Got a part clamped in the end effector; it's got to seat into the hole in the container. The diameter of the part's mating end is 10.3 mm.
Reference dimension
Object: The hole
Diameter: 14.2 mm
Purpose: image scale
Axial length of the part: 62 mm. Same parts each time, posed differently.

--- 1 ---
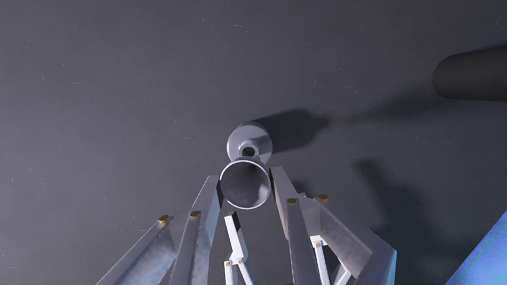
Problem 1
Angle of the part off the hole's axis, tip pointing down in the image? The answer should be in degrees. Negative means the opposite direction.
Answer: -1
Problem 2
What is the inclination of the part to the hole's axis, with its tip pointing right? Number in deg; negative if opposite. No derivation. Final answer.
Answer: 7
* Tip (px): (256, 159)
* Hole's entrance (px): (248, 153)
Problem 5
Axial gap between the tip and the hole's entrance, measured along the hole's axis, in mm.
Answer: Unclear when looking along the axis: about 0 to 16 mm. A look from the side would settle it.

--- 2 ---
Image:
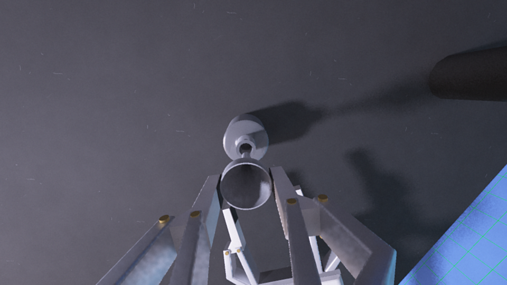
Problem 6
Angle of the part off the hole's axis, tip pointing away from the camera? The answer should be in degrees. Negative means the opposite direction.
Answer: 0
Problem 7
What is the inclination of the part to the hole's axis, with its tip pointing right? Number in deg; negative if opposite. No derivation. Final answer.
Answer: 0
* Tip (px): (246, 156)
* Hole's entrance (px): (245, 149)
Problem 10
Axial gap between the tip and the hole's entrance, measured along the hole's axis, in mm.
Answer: Unclear from this far: about 0 to 19 mm. A closer look would settle it.

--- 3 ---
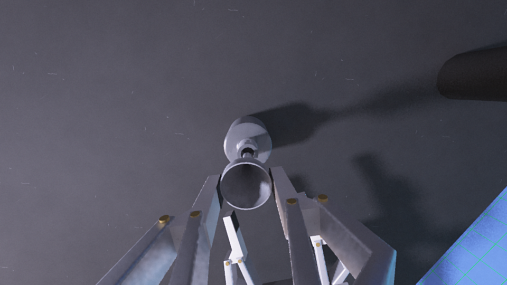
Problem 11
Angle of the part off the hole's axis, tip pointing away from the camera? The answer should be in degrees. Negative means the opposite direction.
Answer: 0
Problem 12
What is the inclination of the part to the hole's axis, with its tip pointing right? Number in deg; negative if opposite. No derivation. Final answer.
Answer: 1
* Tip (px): (247, 156)
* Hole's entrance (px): (247, 154)
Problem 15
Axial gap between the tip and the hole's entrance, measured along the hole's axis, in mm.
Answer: Unclear from this far: about 0 to 6 mm. A closer look would settle it.

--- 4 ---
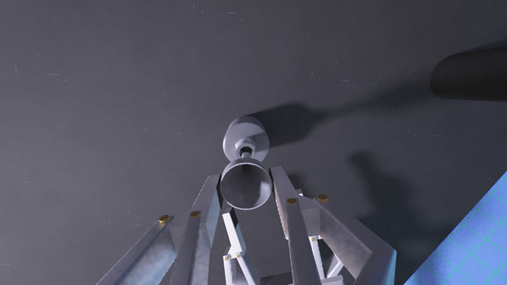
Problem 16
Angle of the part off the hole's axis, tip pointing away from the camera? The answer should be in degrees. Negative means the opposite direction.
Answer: 0
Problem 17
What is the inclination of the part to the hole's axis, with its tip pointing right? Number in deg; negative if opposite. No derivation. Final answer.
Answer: 0
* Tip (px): (246, 156)
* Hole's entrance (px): (246, 152)
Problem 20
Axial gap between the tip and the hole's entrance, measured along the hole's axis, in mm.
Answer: Unclear from this far: about 0 to 14 mm. A closer look would settle it.
